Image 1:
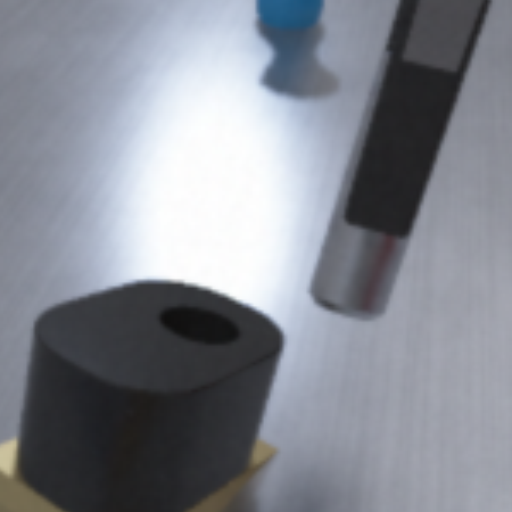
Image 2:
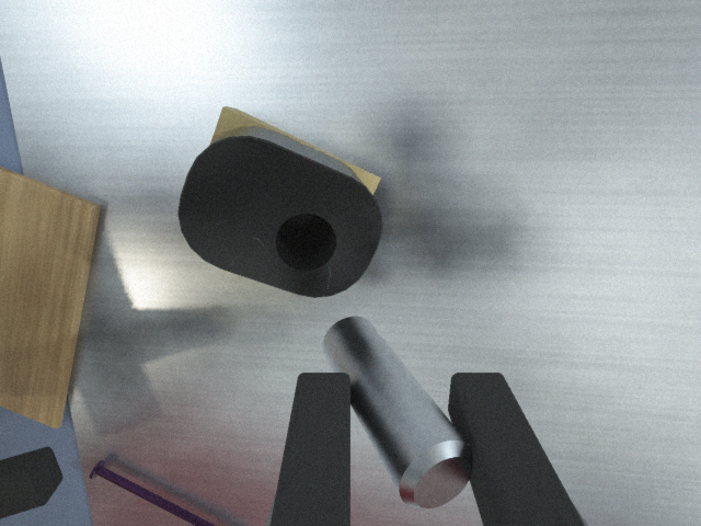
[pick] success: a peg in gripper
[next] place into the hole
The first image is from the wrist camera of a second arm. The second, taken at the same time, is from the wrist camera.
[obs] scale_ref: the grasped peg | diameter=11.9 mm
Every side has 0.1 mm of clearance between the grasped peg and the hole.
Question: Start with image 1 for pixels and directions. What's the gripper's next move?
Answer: Swing the peg's rear end 13° to the near side, pivoting on its tip. Move the peg 19.8 mm left and 7.4 mm to the near side. Then guide it straight in.
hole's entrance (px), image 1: (199, 324)
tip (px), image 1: (343, 310)
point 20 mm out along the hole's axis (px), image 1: (231, 193)
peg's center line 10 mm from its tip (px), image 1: (364, 246)
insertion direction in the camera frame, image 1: [-0.21, 0.86, 0.46]
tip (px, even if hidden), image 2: (347, 337)
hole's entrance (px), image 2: (306, 242)
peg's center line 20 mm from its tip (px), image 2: (388, 400)
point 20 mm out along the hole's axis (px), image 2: (312, 285)
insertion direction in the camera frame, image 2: [-0.14, -0.38, 0.91]
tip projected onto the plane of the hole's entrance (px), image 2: (344, 325)
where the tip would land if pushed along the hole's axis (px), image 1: (333, 341)
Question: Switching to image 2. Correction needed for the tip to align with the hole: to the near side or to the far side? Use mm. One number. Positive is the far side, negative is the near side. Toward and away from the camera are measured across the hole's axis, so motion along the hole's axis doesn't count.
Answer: -20.7
